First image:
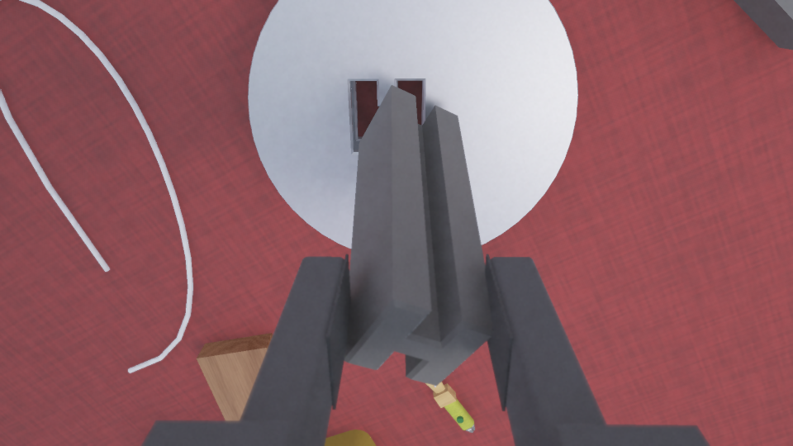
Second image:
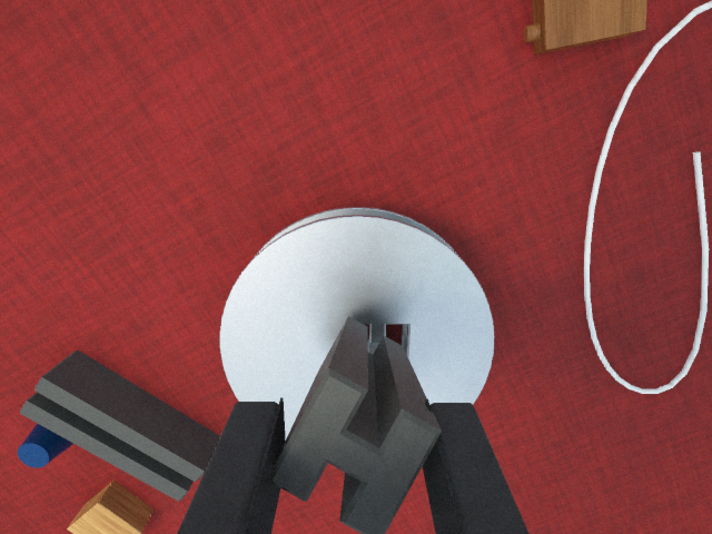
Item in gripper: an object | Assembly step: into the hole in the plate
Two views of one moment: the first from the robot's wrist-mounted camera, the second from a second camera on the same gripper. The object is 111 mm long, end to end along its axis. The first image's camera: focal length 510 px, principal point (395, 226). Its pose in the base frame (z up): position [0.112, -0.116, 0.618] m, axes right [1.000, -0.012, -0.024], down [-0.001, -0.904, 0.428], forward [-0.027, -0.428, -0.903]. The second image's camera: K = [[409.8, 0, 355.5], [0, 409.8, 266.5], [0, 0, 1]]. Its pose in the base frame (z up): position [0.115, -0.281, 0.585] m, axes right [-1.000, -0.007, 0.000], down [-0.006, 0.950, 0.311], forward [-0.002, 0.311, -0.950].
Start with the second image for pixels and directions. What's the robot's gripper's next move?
Tilt the object's tail end 18 degrees farther from the camera, pivoting on its tip. Turn it 28 degrees counterclockwise, as seen from its tail end. Move the object 8.9 mm right and 2.9 mm farther from the camera. Then guide it straight in.

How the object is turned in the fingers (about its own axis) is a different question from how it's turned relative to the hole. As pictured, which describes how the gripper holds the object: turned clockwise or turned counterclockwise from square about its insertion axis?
It's held turned clockwise from square.
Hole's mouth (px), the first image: (387, 117)
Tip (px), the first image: (407, 128)
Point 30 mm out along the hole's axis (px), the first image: (384, 135)
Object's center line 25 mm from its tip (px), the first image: (409, 162)
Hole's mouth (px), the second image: (377, 352)
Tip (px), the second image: (360, 357)
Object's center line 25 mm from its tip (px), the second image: (359, 369)
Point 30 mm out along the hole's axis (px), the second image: (380, 385)
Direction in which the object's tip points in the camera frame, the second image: [0.03, 0.00, 1.00]
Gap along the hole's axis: 9.3 mm
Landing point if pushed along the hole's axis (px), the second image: (360, 348)
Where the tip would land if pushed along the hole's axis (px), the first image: (407, 122)
